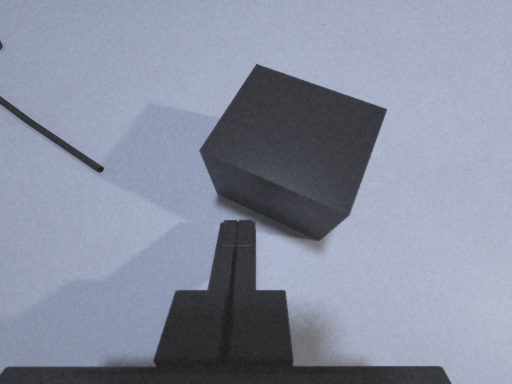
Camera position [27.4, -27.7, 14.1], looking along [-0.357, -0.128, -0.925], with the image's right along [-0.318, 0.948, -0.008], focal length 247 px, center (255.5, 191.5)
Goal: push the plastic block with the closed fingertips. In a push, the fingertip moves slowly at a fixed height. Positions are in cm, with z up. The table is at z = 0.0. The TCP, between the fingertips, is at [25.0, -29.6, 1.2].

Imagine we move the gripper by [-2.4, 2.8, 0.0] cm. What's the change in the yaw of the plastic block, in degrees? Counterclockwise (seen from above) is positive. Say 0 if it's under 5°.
23

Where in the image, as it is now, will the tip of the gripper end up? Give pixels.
[302, 208]

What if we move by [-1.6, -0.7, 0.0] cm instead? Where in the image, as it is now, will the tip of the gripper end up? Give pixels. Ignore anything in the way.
[236, 203]

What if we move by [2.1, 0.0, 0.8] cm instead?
[222, 272]

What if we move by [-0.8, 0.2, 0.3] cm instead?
[248, 219]
